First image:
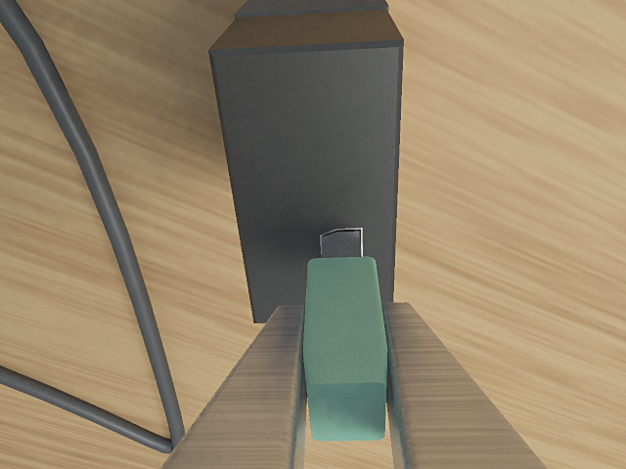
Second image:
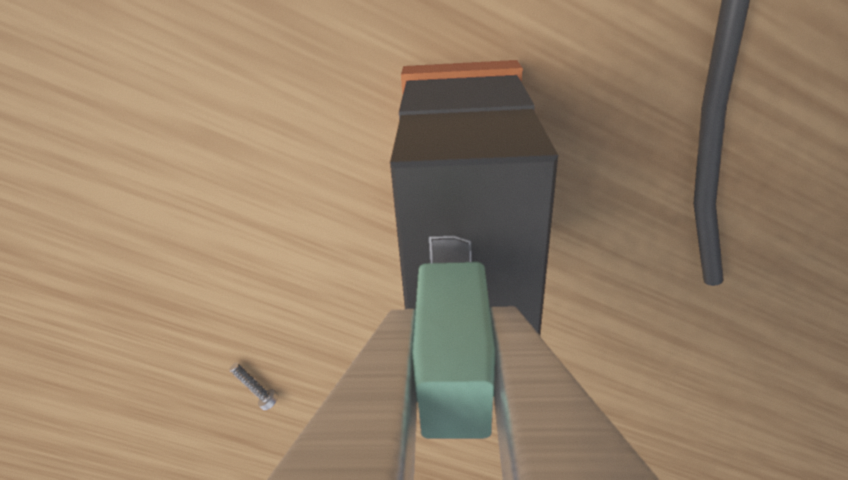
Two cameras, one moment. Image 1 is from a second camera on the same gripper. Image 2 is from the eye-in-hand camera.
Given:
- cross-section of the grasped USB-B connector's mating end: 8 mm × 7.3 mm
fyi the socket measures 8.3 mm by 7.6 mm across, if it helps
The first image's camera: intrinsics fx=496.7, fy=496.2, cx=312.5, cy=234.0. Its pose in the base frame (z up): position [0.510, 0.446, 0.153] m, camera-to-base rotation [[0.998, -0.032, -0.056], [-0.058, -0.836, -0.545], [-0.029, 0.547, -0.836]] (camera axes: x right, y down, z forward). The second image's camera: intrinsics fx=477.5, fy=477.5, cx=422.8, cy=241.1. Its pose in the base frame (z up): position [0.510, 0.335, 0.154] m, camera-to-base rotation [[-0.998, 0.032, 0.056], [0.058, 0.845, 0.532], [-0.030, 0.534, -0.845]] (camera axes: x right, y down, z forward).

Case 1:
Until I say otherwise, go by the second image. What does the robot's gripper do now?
It's lined up and straight, so guide it straight in.
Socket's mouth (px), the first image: (341,247)
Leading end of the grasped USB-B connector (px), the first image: (340,248)
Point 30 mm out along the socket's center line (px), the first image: (345,363)
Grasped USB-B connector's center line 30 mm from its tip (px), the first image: (345,364)
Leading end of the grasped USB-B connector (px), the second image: (451,255)
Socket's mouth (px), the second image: (450,254)
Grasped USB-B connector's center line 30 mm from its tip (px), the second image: (454,365)
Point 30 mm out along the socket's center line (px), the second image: (454,364)
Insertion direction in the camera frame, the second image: [0.03, -0.53, 0.84]
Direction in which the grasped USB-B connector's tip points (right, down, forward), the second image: [0.04, -0.53, 0.84]
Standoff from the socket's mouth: 0 mm
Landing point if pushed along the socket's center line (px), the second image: (451,254)
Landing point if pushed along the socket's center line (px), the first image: (340,247)
